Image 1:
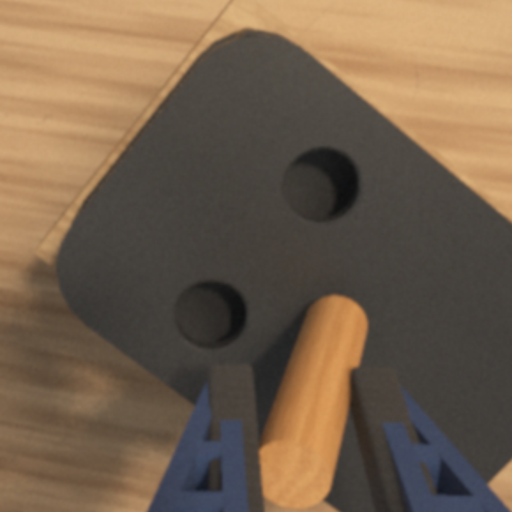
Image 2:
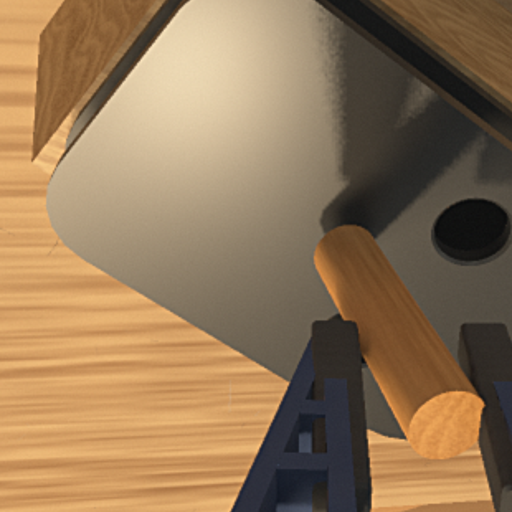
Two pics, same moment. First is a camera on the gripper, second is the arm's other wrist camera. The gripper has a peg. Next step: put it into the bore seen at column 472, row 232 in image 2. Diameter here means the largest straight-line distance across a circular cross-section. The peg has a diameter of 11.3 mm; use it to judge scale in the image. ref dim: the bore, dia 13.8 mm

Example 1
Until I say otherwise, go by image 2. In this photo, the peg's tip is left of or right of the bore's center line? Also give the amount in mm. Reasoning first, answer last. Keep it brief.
Tip at x=345, y=253, bore at x=472, y=232
Gap along the axis ≈ 5.6 mm
Pushed straight in, it lands at x=344, y=235
Its miss has a component of 127.7 px left
Scale that way ≈ 5.6 px/mm
Offset = 127.7 / 5.6 = 22.8 mm
Final answer: left, 22.8 mm

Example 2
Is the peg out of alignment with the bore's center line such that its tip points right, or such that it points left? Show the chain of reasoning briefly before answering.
Tip at x=345, y=253
30 mm back along its center line: x=402, y=349
If it were straight, that would be at x=350, y=371
The difference has a component of 54.2 px right
At about 6.67 px/mm, that's 54.2 / 6.67 = 8.1 mm
Its tail end leans asin(8.1 / 30) = 16° that way, so its tip points left
Final answer: left

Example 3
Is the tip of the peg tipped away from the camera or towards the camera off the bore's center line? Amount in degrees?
away, 4 deg

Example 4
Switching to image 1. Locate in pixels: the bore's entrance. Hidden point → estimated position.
x=211, y=316

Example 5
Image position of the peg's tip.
x=336, y=323

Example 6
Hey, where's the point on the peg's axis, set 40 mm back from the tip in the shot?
x=300, y=442

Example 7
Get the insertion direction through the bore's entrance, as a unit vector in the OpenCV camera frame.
[0.01, -0.27, 0.96]

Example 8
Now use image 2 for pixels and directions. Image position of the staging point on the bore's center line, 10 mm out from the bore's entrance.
x=480, y=266

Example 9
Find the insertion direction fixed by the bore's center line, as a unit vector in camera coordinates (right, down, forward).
[0.01, -0.54, 0.84]

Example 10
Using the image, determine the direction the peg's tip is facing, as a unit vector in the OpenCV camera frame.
[-0.24, -0.43, 0.87]

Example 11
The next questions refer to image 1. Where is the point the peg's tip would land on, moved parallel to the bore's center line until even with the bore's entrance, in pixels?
x=332, y=313

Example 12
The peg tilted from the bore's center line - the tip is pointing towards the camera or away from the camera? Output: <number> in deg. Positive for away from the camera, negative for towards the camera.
-3
